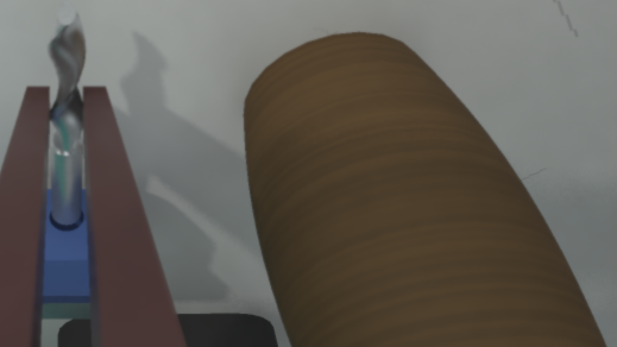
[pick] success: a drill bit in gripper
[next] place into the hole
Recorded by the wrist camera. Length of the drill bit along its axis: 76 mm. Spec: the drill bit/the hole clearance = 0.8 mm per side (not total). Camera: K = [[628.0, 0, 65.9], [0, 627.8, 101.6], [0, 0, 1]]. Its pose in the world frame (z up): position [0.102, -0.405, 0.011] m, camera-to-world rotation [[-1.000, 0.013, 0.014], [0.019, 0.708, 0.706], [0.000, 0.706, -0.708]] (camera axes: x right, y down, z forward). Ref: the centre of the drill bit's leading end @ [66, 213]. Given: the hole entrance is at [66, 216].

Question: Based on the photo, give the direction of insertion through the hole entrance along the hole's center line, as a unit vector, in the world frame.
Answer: [0.00, 1.00, 0.00]
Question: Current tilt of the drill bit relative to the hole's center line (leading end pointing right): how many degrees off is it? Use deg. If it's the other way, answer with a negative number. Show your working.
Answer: Leading end at [66, 213]
50 mm back along its center line: [66, 98]
If it were straight, that would be at [62, 93]
The difference has a component of 3.8 px right
At about 4.16 px/mm, that's 3.8 / 4.16 = 0.9 mm
Its rear end leans asin(0.9 / 50) = 1° that way, so its leading end points left
Answer: -1
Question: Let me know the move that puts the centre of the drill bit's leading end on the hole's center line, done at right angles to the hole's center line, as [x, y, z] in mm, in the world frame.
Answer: [0.0, 0.0, -0.9]
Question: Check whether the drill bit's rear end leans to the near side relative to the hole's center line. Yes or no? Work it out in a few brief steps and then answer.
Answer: Leading end at [66, 213]
50 mm back along its center line: [66, 98]
If it were straight, that would be at [62, 93]
The difference has a component of 4.9 px to the near side
At about 2.91 px/mm, that's 4.9 / 2.91 = 1.7 mm
Its rear end leans asin(1.7 / 50) = 2° that way, so its leading end points to the far side
Answer: Yes
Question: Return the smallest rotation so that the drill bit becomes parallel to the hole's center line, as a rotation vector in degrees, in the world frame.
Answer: [2, 0, 1]
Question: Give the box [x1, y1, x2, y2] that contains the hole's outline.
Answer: [49, 202, 83, 231]
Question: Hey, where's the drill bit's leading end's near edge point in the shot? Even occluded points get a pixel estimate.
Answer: [66, 223]
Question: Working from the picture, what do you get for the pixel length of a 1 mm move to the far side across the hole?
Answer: 2.8
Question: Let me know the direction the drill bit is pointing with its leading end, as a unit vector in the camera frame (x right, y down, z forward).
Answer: [0.00, 0.68, 0.73]
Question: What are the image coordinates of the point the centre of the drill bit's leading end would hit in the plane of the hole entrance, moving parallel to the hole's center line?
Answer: [66, 219]
